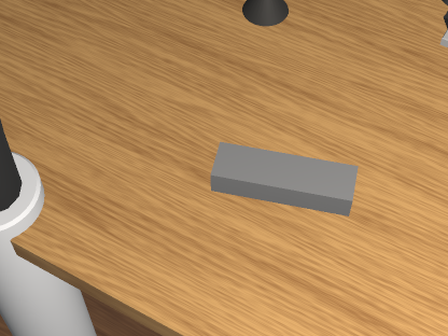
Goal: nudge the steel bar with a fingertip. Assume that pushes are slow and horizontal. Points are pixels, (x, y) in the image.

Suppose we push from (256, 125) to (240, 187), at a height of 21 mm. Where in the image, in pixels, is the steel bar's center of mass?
(283, 178)

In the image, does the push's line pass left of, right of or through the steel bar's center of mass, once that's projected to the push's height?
Left of it

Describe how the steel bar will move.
It slides, and turns counterclockwise by about 40° (seen from above).
